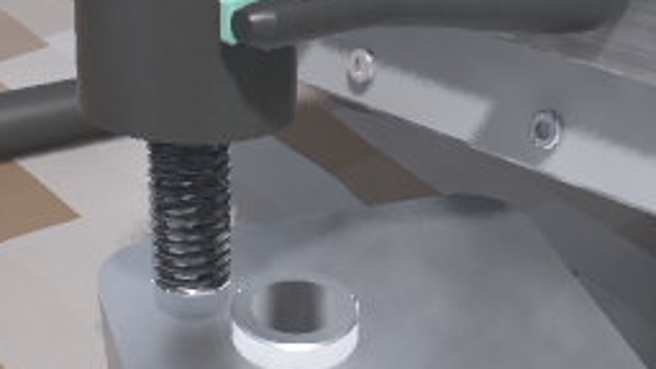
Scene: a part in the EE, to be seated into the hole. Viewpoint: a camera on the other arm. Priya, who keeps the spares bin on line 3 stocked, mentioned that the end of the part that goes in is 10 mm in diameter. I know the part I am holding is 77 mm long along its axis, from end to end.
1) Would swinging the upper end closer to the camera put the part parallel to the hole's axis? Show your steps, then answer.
Lower end at [191, 279]
30 mm back along its center line: [187, 26]
If it were straight, that would be at [178, 44]
The difference has a component of 23.4 px farther from the camera
At about 4.29 px/mm, that's 23.4 / 4.29 = 5.5 mm
Its upper end leans asin(5.5 / 30) = 11° that way, so its lower end points closer to the camera
So: yes

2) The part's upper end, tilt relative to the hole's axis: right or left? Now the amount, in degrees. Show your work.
Lower end at [191, 279]
30 mm back along its center line: [187, 26]
If it were straight, that would be at [178, 44]
The difference has a component of 7.2 px right
At about 9.39 px/mm, that's 7.2 / 9.39 = 0.8 mm
Its upper end leans asin(0.8 / 30) = 2° that way, so its lower end points left
So: right, 2 degrees

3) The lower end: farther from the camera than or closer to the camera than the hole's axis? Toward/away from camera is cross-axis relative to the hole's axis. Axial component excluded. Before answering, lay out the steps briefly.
Lower end at [191, 279], hole at [295, 306]
Gap along the axis ≈ 1.0 mm
Pushed straight in, it lands at [191, 285]
Its miss has a component of 20.3 px farther from the camera
Scale that way ≈ 4.91 px/mm
Offset = 20.3 / 4.91 = 4.1 mm
So: farther

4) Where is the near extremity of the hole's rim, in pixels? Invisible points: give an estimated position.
[297, 333]

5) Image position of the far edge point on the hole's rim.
[293, 279]

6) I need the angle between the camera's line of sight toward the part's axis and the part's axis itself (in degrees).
64 degrees
